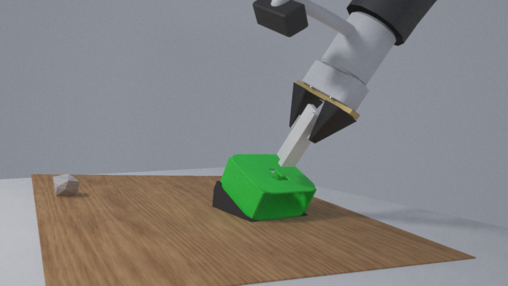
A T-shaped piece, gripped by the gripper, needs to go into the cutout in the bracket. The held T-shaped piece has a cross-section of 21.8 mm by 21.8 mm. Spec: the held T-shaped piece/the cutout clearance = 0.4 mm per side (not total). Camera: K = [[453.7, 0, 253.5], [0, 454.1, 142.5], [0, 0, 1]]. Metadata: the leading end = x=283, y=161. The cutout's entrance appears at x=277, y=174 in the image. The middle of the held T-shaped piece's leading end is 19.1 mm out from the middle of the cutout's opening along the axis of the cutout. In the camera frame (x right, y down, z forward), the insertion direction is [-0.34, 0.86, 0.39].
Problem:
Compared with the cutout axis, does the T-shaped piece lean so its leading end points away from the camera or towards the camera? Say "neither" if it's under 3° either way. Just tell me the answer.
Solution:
away
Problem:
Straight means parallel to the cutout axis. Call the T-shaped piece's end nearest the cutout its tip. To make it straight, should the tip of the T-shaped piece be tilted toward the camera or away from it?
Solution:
The tip should be tilted 7° toward the camera.
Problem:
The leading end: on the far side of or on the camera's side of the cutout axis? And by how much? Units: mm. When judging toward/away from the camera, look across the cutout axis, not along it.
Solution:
Unclear from this view: somewhere between 5.0 mm to the camera's side and 7.0 mm to the far side. I'd look again from closer, or from another side.
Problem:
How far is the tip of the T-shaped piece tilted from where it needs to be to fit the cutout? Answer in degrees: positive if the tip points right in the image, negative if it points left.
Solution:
-8°
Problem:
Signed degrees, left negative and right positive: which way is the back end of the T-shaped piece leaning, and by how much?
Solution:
+8°
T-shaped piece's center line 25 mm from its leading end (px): x=293, y=145
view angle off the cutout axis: 65°
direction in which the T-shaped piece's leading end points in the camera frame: [-0.43, 0.74, 0.51]
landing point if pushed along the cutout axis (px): x=277, y=174
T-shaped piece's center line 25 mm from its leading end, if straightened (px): x=290, y=143
